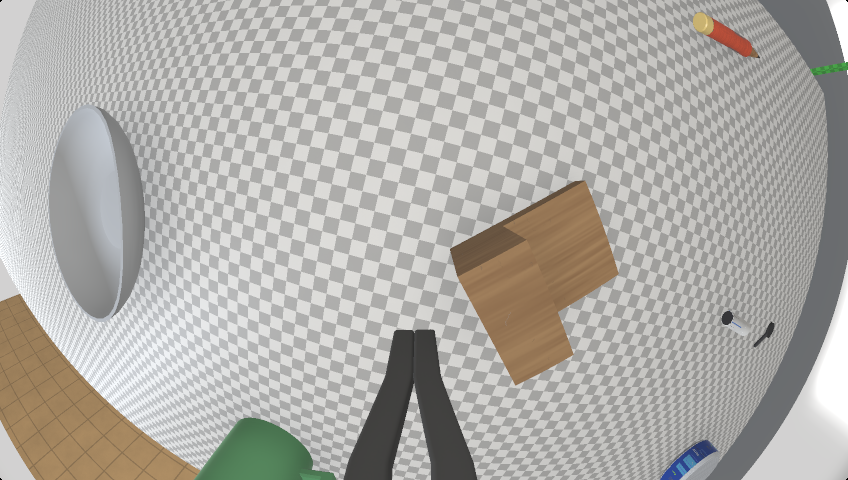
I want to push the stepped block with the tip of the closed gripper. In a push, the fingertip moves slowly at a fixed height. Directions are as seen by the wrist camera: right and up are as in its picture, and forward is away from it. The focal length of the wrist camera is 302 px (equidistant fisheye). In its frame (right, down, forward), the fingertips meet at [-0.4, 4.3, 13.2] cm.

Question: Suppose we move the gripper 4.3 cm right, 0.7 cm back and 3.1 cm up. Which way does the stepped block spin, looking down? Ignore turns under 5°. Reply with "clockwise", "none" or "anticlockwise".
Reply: clockwise

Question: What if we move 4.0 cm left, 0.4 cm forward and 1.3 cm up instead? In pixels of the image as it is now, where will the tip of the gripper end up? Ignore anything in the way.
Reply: [331, 304]

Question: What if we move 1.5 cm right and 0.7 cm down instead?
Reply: [446, 350]
